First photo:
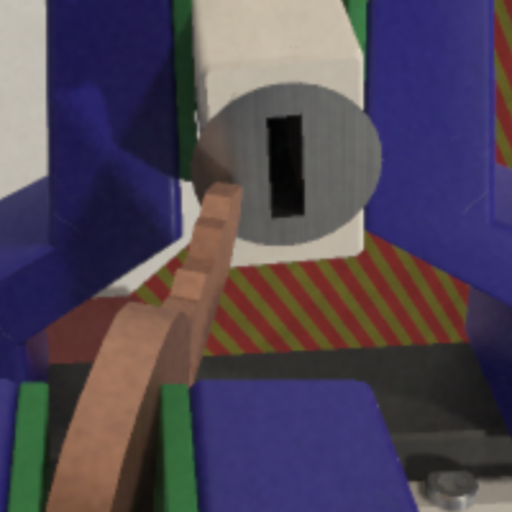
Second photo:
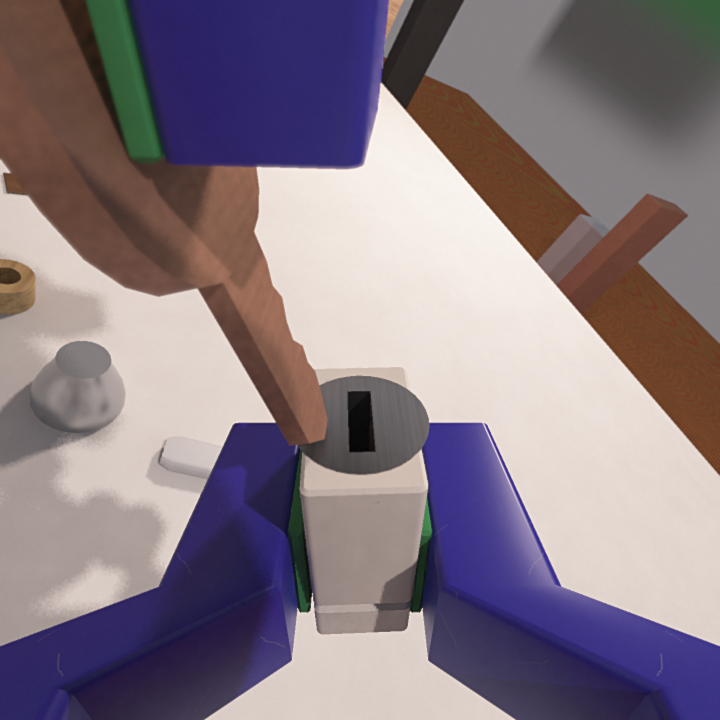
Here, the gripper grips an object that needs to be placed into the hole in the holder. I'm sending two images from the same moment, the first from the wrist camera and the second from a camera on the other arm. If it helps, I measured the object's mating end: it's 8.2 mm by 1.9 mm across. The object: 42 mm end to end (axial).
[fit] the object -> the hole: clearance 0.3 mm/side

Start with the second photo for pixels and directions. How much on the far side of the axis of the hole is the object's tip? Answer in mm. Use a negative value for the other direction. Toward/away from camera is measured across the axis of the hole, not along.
-1.7

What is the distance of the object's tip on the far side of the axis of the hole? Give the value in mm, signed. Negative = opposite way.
-1.7

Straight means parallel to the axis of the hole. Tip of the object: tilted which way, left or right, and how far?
16° to the right

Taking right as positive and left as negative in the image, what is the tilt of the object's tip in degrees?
16°

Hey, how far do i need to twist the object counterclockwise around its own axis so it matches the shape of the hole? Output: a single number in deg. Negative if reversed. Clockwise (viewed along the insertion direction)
+7

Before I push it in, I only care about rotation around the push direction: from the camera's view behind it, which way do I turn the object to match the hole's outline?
Counterclockwise

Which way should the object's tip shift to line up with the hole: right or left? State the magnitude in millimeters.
right, 4.5 mm

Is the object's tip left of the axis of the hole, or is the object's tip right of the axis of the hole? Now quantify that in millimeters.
left, 4.5 mm

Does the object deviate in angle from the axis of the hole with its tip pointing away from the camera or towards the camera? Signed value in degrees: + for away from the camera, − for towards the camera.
+2

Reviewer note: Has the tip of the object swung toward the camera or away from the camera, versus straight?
The tip has swung 2° away from the camera.
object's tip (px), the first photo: [228, 197]
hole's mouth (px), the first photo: [286, 167]
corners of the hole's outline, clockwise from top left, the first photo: [266, 117], [302, 114], [304, 215], [271, 218]
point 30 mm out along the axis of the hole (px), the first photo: [353, 457]
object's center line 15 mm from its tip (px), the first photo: [184, 327]
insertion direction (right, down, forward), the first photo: [-0.01, -0.54, 0.84]
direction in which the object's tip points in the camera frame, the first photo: [0.26, -0.58, 0.78]
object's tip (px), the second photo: [316, 430]
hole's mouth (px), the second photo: [360, 419]
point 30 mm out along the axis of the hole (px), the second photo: [362, 90]
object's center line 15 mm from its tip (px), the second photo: [255, 310]
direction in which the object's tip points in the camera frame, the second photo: [0.27, 0.73, 0.63]
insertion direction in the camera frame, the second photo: [0.00, 0.79, 0.61]
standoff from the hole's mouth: 0.5 mm
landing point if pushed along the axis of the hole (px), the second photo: [317, 433]
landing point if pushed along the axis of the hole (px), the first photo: [228, 193]
